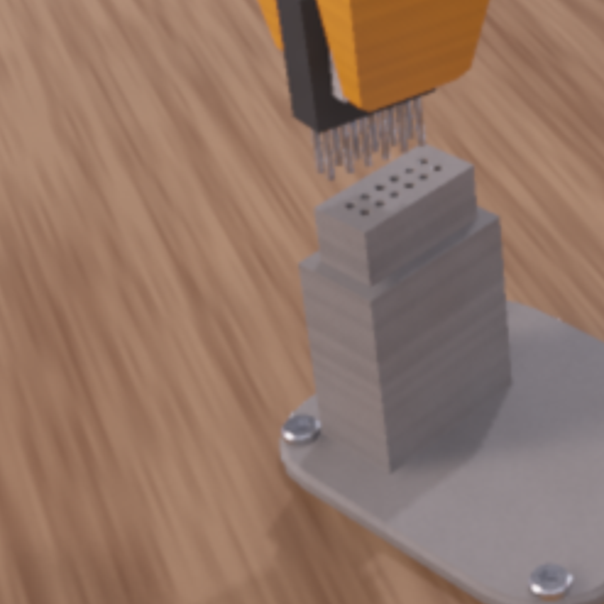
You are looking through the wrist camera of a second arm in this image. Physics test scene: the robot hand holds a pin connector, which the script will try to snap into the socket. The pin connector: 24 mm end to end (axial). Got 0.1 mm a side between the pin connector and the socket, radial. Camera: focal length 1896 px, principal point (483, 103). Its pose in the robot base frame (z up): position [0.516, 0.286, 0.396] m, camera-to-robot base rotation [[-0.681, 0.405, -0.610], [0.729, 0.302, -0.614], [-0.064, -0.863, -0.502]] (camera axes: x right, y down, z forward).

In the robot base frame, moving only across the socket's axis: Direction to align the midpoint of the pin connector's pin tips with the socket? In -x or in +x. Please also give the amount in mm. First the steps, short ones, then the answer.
Move right ≈ 2.4 mm, along [-0.75, 0.66, 0.00]
Move away from the camera ≈ 5.2 mm, along [-0.66, -0.75, 0.00]
x: 2.4 × -0.75 + 5.2 × -0.66 = -5.2 mm
So: 5.2 mm -x
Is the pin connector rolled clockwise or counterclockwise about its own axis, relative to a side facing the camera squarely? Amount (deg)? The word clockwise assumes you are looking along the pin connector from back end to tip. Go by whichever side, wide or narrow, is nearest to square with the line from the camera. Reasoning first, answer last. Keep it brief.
Across its tip, its midline runs from (326, 175) to (416, 141)
Square to the camera, that would run from (319, 164) to (424, 151)
So it's rolled about 28° counterclockwise
So: 28° counterclockwise
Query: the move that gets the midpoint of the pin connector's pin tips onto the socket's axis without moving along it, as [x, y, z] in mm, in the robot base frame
[-5.2, -2.3, 0.0]
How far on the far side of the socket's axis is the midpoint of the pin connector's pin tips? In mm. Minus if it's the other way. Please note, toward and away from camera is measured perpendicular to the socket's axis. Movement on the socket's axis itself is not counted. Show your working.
Tip at (371, 158), socket at (394, 186)
Gap along the axis ≈ 7.6 mm
Pushed straight in, it lands at (377, 211)
Its miss has a component of 22.9 px towards the camera
Scale that way ≈ 4.4 px/mm
Offset = 22.9 / 4.4 = 5.2 mm
So: -5.2
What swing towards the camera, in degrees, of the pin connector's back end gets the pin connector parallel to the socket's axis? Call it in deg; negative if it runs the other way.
+5
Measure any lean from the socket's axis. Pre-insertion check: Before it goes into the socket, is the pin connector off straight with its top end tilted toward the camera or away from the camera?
Its top end is tilted 5° away from the camera.
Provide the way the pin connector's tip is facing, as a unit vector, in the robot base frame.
[0.04, 0.07, -1.00]
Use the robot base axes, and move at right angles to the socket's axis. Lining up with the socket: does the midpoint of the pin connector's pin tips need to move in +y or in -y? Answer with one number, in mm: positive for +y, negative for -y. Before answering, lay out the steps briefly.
Move right ≈ 2.4 mm, along [-0.75, 0.66, 0.00]
Move away from the camera ≈ 5.2 mm, along [-0.66, -0.75, 0.00]
y: 2.4 × 0.66 + 5.2 × -0.75 = -2.3 mm
So: -2.3
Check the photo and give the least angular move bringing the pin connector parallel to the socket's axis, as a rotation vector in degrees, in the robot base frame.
[-4, 2, 0]
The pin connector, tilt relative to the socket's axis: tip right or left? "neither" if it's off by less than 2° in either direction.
neither
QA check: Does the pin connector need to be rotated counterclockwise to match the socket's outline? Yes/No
Yes
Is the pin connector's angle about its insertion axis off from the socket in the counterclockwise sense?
No.
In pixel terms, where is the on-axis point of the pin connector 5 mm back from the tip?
(367, 120)
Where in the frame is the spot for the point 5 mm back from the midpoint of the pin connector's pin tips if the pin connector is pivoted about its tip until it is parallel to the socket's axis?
(367, 122)
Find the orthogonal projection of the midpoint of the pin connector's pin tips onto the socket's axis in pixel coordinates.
(389, 133)
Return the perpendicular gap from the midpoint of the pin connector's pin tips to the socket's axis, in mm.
5.7
